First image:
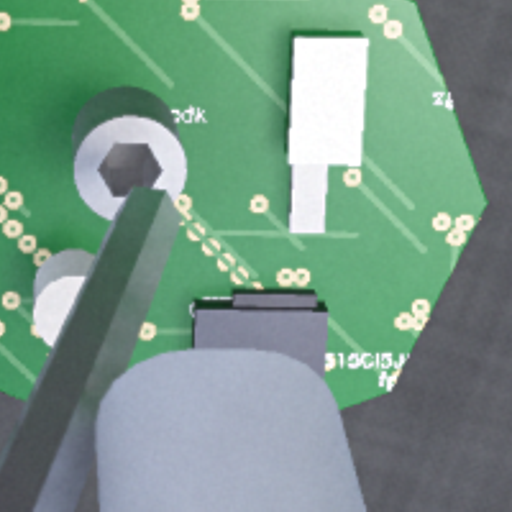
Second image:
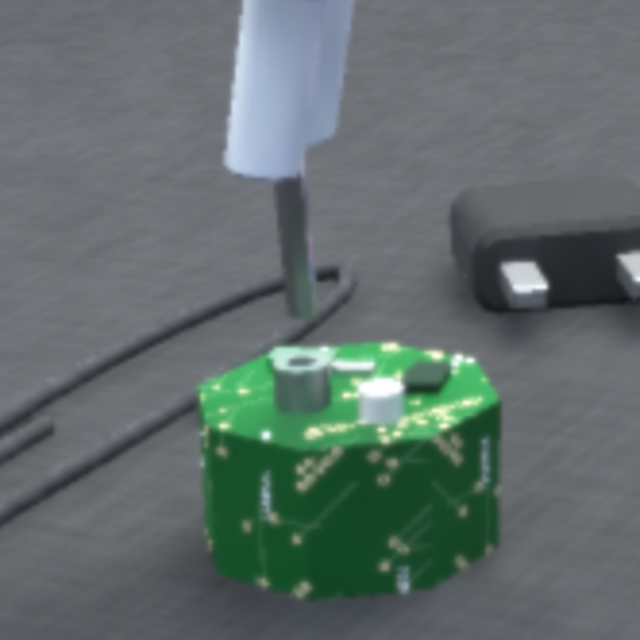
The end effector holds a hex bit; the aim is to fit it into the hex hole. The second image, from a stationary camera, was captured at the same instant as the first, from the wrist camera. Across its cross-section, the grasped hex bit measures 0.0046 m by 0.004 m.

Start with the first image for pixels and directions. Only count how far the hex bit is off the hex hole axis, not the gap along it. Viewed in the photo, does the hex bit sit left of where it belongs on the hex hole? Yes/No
No

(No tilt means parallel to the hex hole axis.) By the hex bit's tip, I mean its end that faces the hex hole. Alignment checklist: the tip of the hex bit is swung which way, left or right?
right

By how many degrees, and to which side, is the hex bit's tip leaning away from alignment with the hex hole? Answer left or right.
14 degrees, right
